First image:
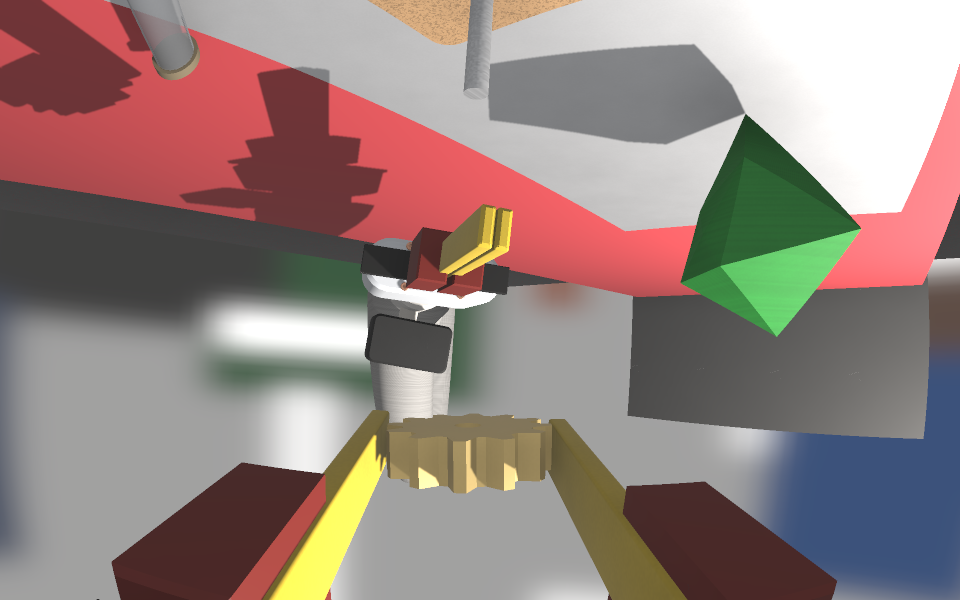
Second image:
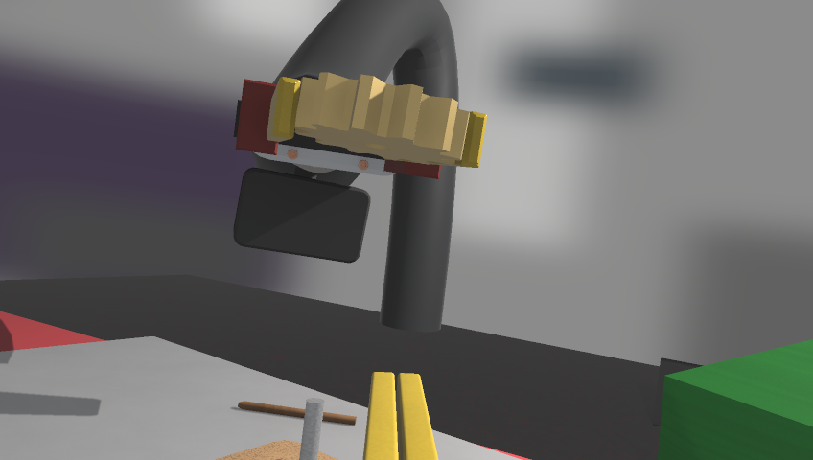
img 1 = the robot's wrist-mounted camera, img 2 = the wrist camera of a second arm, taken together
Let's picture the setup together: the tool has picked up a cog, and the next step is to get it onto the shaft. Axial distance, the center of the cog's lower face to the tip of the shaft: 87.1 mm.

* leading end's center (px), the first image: [468, 425]
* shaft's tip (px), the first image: [475, 93]
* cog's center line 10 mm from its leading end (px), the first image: [468, 457]
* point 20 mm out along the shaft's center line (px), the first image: [471, 165]
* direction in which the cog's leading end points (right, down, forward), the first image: [-0.01, -1.00, 0.09]
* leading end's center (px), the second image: [376, 146]
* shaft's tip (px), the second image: [315, 400]
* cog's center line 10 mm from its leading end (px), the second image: [383, 113]
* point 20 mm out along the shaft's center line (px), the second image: [322, 344]
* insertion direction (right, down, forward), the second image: [-0.12, 0.99, 0.01]
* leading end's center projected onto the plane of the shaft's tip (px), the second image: [340, 439]
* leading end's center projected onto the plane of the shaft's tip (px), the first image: [482, 147]

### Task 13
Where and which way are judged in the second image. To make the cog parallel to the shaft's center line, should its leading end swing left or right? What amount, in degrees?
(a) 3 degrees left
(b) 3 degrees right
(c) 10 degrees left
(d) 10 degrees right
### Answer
b

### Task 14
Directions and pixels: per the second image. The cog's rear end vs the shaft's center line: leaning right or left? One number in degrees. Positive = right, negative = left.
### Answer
3

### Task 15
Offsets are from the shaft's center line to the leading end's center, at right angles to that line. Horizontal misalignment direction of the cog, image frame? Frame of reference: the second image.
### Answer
right

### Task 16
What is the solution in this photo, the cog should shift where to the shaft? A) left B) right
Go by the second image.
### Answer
A

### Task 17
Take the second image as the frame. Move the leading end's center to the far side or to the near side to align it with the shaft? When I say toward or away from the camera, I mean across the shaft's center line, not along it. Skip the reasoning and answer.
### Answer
far side

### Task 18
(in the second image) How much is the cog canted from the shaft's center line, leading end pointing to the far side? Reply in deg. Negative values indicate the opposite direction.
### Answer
-1

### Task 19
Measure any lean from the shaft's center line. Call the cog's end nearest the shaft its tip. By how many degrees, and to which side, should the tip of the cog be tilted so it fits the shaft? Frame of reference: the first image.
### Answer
4° to the right

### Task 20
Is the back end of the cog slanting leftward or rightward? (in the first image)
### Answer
It slants rightward.
